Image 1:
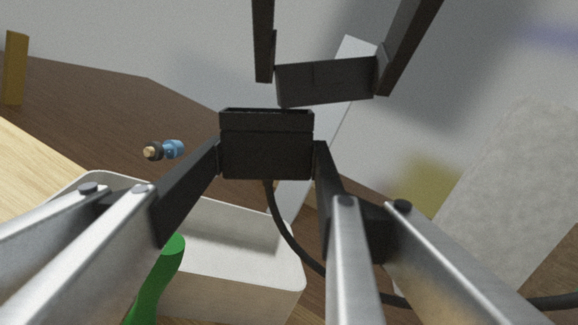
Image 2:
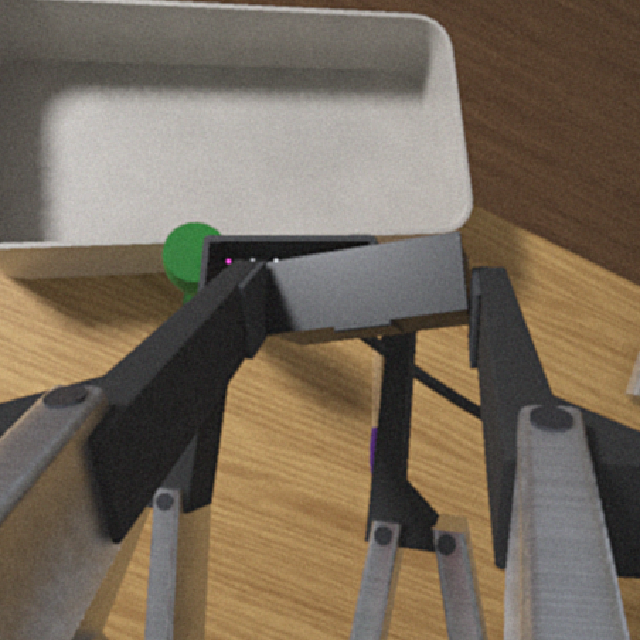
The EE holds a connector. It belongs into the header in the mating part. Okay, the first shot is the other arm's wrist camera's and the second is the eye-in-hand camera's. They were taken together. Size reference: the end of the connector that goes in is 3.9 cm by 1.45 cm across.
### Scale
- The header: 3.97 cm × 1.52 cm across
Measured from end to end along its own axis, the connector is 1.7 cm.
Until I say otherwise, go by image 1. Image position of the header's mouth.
(267, 110)
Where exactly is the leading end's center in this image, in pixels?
(323, 102)
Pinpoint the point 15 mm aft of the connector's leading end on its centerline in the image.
(321, 65)
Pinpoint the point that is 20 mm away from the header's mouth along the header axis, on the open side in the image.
(267, 65)
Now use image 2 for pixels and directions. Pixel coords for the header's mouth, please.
(285, 272)
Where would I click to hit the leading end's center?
(383, 303)
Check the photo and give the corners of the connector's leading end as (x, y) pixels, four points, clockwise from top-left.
(299, 283), (468, 258), (475, 324), (302, 346)
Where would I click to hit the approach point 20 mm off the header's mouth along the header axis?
(254, 246)
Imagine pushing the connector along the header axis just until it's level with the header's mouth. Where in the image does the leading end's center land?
(387, 308)
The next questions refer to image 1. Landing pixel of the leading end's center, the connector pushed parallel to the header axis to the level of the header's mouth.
(322, 114)
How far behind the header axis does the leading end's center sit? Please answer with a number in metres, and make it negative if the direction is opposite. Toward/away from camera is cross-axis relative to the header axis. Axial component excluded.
-0.0069
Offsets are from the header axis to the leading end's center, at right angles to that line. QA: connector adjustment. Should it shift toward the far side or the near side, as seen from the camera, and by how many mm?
Far side, 6.9 mm
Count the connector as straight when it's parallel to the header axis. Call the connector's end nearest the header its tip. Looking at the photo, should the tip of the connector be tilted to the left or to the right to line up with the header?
To the left.
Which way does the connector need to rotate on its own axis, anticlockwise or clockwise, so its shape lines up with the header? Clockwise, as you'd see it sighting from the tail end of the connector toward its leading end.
Clockwise
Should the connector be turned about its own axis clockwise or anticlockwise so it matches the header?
Clockwise
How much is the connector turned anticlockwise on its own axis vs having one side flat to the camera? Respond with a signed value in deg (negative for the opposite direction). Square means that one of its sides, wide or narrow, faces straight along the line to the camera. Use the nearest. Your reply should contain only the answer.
16
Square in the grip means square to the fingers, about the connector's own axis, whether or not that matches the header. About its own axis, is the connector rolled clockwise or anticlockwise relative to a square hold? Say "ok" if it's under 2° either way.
Anticlockwise
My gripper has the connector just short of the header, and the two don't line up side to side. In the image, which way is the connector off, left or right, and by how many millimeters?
Right, 25.1 mm
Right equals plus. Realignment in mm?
-25.1 mm
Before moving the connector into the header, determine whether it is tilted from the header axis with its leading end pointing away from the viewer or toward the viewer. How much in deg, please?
0°
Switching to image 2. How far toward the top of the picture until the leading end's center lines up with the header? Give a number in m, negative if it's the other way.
0.0094
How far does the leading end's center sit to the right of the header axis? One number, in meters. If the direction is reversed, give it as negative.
0.0243
